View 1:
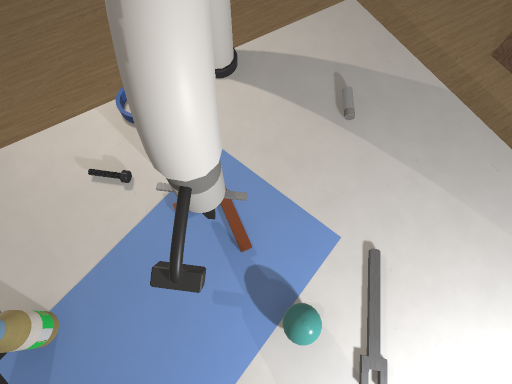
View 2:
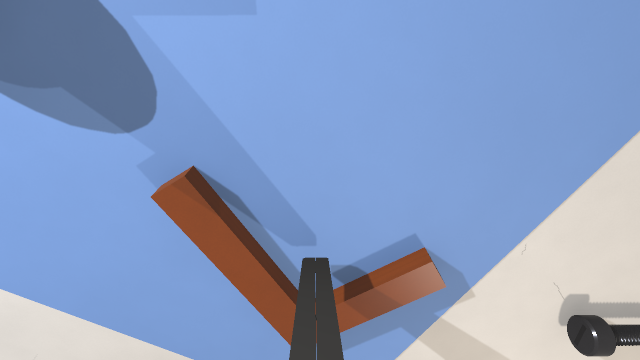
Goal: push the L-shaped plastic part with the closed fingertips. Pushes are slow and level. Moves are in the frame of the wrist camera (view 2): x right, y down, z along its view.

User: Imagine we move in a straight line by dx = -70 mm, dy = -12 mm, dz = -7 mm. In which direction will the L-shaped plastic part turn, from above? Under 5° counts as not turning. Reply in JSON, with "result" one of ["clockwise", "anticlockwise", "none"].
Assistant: {"result": "anticlockwise"}

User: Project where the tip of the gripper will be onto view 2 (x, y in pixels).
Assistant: [178, 240]

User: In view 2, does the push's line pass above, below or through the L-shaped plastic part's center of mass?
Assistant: Above it
